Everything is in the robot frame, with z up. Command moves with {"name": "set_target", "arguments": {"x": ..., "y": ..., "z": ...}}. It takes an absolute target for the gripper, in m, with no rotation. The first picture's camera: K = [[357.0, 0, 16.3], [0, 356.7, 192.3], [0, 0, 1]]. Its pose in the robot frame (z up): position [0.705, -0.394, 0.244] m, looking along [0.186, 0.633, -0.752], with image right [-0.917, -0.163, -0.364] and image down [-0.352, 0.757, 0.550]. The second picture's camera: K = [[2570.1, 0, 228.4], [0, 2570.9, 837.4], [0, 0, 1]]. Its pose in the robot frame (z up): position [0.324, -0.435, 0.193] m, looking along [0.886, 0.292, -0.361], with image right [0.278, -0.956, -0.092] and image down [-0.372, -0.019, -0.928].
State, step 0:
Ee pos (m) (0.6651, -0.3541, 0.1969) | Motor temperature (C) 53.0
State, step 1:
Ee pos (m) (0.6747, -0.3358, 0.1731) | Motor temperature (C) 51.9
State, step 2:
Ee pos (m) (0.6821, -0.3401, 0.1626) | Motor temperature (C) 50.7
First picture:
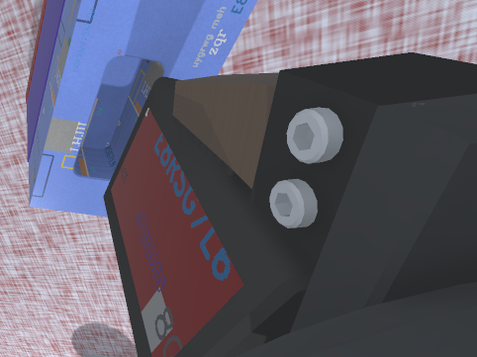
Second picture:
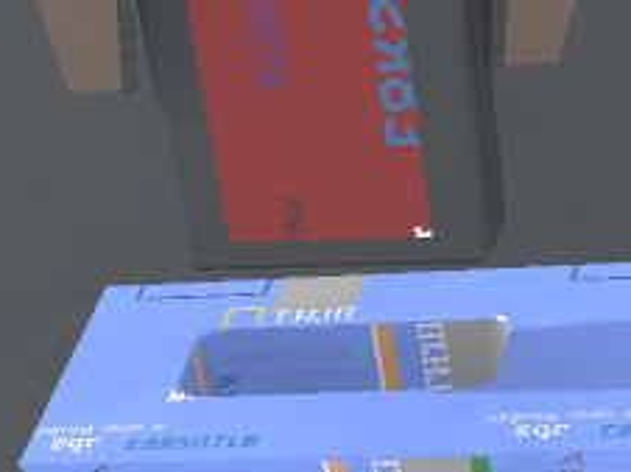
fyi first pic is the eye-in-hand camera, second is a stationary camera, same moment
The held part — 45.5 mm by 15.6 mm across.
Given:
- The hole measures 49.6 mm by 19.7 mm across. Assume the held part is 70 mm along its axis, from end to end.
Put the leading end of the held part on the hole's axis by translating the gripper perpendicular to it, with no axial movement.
{"name": "set_target", "arguments": {"x": 0.6868, "y": -0.3351, "z": 0.1644}}
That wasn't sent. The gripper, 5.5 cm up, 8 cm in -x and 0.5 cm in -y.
{"name": "set_target", "arguments": {"x": 0.6021, "y": -0.3451, "z": 0.2176}}
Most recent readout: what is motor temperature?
50.7 C
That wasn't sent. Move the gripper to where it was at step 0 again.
{"name": "set_target", "arguments": {"x": 0.6651, "y": -0.3541, "z": 0.1969}}
